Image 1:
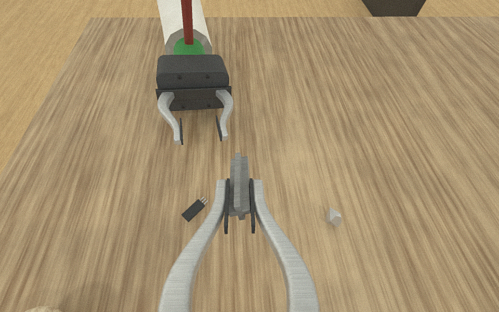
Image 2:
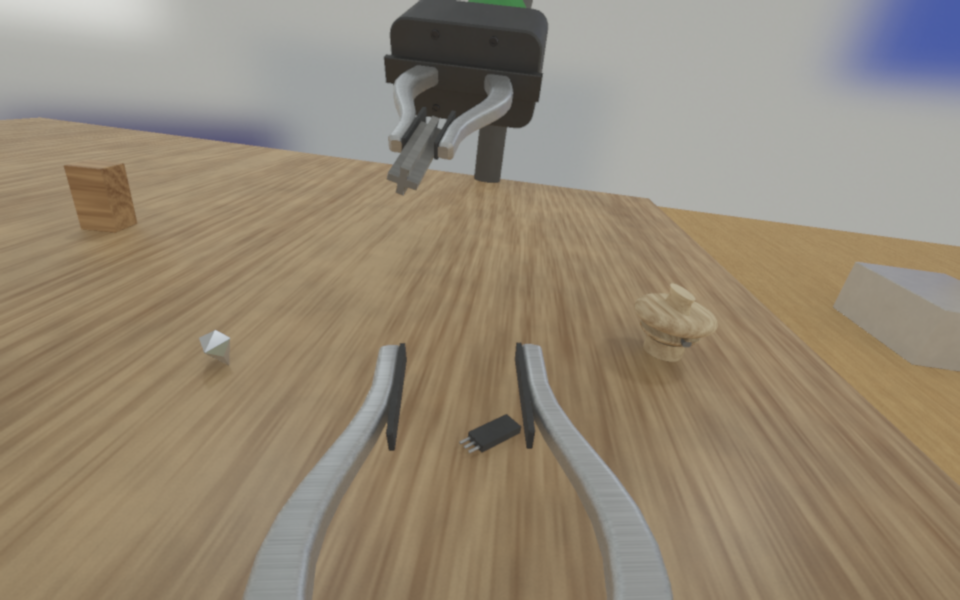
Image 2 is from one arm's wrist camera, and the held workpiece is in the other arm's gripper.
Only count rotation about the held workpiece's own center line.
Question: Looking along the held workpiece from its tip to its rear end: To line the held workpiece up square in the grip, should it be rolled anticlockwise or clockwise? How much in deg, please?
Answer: Anticlockwise, 14 deg

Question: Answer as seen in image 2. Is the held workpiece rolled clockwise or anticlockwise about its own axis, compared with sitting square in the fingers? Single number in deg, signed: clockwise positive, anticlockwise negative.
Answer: 14
